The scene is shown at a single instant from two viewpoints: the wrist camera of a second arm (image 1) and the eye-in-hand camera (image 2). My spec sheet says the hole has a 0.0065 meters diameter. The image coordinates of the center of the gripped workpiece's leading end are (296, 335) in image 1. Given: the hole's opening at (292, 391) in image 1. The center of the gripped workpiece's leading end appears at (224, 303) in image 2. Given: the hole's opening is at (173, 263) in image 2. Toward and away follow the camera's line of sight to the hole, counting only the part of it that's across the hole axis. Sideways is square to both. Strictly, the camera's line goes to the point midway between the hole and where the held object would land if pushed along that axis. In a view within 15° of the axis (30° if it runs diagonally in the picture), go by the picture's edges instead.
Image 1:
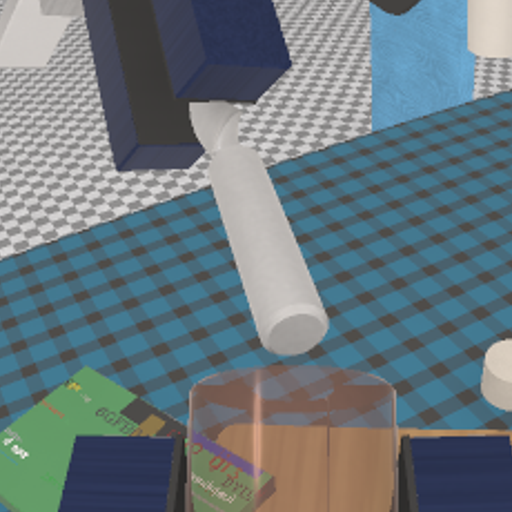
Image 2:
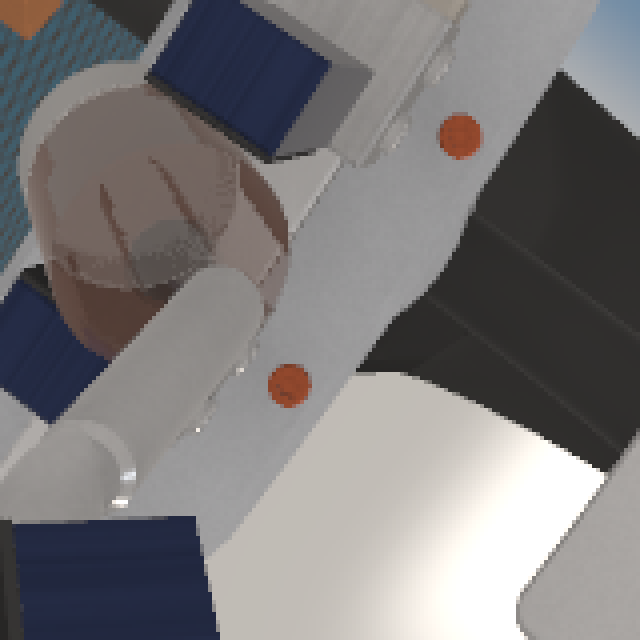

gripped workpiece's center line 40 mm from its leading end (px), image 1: (214, 112)
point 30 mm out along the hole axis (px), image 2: (274, 467)
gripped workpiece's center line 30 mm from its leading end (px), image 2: (63, 494)
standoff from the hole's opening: 4.2 mm
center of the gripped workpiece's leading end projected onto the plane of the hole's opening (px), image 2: (212, 280)
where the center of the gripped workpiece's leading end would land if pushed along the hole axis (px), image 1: (296, 382)
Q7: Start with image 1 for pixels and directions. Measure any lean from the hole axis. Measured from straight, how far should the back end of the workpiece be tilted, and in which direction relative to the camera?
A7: 27°, toward the camera
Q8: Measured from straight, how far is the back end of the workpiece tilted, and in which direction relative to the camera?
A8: 27°, away from the camera
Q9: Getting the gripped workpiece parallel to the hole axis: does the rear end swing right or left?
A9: right
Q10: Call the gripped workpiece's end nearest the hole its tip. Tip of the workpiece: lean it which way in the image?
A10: Left
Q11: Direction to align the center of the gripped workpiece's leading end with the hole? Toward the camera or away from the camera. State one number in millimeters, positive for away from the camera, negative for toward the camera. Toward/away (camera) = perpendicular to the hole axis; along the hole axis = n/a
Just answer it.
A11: 3.4
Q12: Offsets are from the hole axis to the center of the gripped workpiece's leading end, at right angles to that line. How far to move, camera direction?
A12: 3.4 mm away from the camera.
